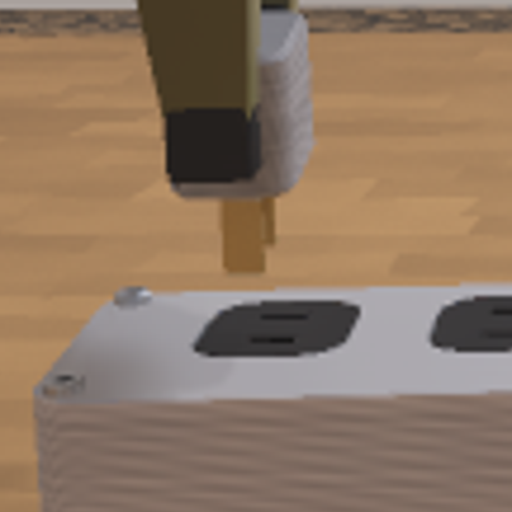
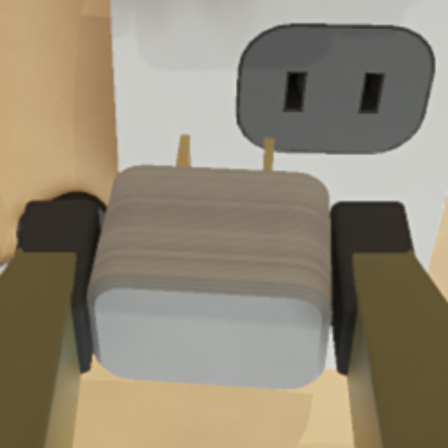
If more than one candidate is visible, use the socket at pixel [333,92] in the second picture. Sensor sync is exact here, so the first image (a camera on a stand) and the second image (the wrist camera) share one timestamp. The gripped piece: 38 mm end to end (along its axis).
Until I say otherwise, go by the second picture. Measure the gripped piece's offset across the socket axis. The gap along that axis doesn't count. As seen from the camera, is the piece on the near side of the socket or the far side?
near

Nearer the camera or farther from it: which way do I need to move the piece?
Farther from it.

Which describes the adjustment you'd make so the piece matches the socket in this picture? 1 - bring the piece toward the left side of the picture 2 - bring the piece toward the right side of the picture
2

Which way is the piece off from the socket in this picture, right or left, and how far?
Left, 18 mm

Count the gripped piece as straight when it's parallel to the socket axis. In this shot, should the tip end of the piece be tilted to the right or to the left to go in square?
It should be tilted to the left.

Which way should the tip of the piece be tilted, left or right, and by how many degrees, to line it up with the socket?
Left, 4 degrees
